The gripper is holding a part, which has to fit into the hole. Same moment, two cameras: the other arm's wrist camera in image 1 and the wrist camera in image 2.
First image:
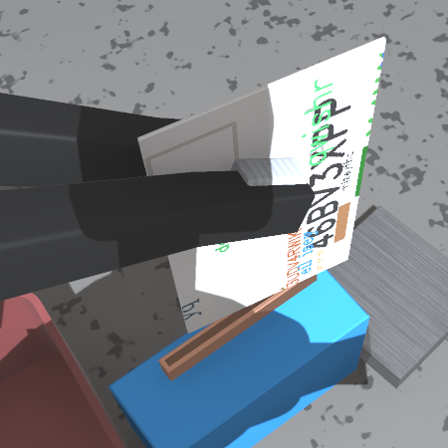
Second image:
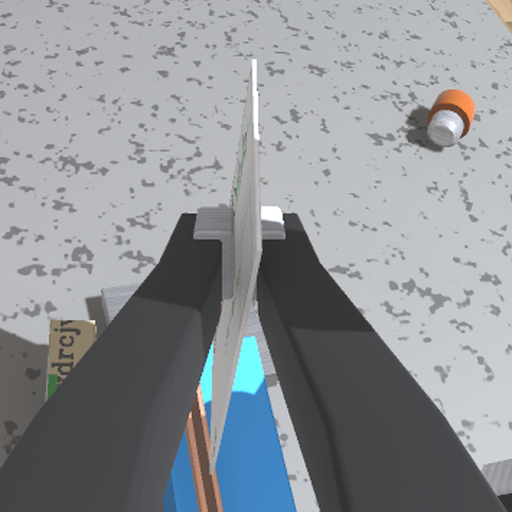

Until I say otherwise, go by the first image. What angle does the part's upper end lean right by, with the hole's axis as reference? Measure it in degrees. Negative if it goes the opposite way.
0

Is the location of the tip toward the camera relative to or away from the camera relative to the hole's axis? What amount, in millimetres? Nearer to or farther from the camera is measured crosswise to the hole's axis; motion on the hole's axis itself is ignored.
away, 0.7 mm

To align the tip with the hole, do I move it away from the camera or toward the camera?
toward

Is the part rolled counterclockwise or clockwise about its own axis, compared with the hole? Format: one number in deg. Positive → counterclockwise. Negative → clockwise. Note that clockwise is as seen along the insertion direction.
-10
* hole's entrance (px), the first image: (240, 313)
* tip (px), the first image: (269, 295)
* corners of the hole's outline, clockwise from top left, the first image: (164, 360), (307, 262), (312, 268), (169, 366)
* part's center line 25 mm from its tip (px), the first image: (268, 251)
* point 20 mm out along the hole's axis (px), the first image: (236, 281)
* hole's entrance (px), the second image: (198, 428)
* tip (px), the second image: (213, 384)
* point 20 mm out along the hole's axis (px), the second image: (203, 391)
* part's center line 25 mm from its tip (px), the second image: (222, 332)
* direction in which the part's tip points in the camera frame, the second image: [-0.12, 0.78, 0.62]
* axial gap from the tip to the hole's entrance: 9.4 mm
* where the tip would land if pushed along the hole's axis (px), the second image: (210, 401)
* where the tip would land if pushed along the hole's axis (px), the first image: (269, 309)
